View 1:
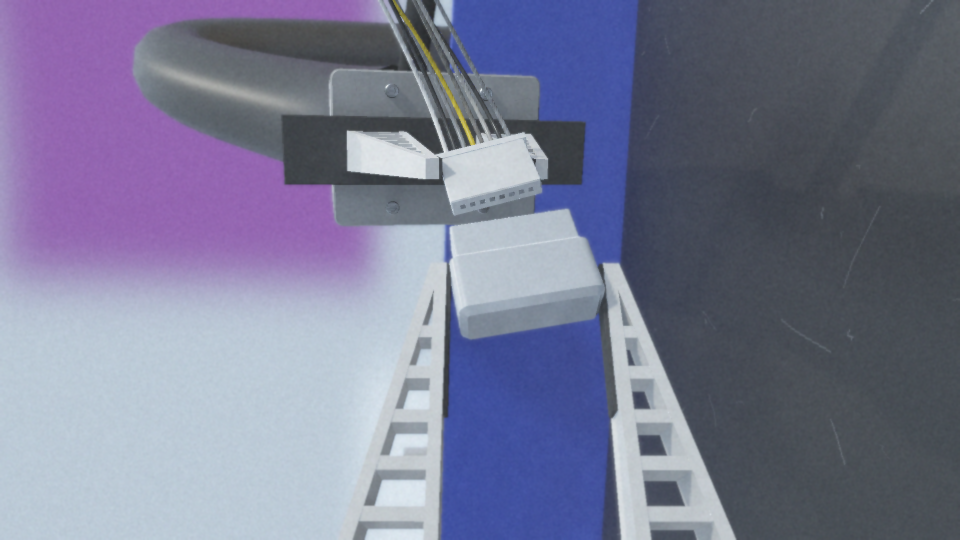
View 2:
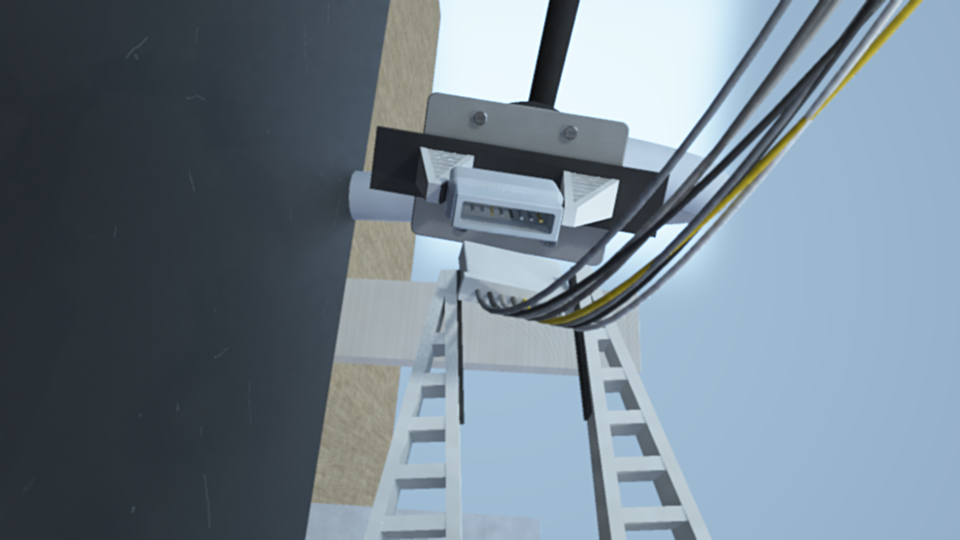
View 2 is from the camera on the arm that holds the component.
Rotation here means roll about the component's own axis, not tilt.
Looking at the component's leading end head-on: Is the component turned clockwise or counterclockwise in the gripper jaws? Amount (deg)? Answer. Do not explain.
16° counterclockwise
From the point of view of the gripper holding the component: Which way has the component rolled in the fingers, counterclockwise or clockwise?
clockwise
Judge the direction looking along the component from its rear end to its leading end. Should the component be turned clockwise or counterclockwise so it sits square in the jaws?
counterclockwise
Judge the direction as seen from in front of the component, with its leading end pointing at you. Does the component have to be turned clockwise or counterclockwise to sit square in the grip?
clockwise
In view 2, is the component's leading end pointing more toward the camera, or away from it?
away
